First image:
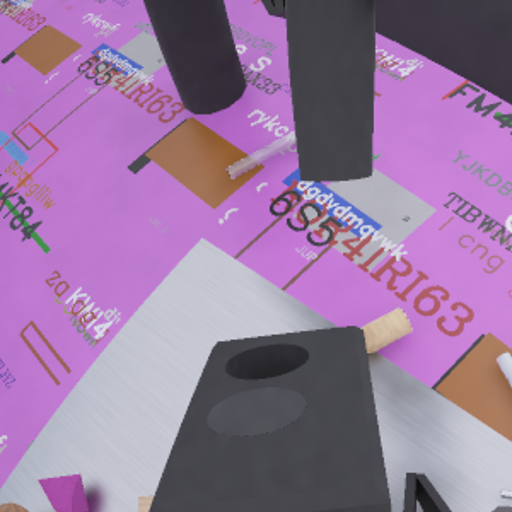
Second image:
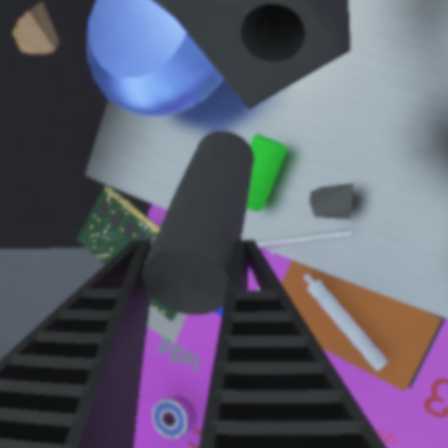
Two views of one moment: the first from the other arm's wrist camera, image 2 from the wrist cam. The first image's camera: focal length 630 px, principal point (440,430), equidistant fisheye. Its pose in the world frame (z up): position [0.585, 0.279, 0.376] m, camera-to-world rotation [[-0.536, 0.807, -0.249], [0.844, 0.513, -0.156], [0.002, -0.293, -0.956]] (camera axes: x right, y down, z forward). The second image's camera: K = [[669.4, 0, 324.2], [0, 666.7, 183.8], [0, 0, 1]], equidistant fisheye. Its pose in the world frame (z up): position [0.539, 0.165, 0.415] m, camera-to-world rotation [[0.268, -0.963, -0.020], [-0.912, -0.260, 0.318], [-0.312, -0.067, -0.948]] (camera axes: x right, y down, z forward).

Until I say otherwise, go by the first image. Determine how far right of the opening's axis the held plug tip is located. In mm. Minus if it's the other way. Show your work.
Tip at (336,176), opening at (266,360)
Gap along the axis ≈ 28.6 mm
Pushed straight in, it lands at (350,334)
Its miss has a component of 86.5 px right
Scale that way ≈ 5.7 px/mm
Offset = 86.5 / 5.7 = 15.2 mm
Answer: 15.2
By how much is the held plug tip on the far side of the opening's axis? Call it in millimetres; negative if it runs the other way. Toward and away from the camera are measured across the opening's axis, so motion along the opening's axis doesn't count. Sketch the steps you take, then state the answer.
The first image: tip at (336,176), opening at (266,360)
The second image: tip at (225,156), opening at (272,33)
Let g be the gap along the axis, d the offset away from the first image's camera, and s the offset to the right in the first image
s ≈ 15.2 mm
In the first image it looks 28.6 mm out along the axis: 0.93 g + 0.38 d - 0.03 s = 28.6
In the second image it looks -4.3 mm across the axis (right is positive): 0.77 d - 0.63 s = -4.3
Solving: g = 28.4 mm, d = 6.9 mm
Answer: 6.9
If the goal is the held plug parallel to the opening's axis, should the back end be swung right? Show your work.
Tip at (336,176)
20 mm back along its center line: (331,58)
If it were straight, that would be at (328,59)
The difference has a component of 3.5 px right
At about 6.23 px/mm, that's 3.5 / 6.23 = 0.6 mm
Its back end leans asin(0.6 / 20) = 2° that way, so its tip points left
Answer: no
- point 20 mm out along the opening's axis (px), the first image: (249,246)
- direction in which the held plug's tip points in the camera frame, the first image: [0.00, 0.86, 0.51]
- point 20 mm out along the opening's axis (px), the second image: (264,72)
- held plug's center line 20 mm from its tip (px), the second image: (206,217)
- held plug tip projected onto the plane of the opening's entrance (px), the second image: (242,89)
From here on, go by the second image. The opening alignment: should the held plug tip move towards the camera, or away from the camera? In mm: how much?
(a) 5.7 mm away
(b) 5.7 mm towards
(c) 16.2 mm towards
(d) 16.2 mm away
c
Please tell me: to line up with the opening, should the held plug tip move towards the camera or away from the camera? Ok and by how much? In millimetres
16.2 mm towards
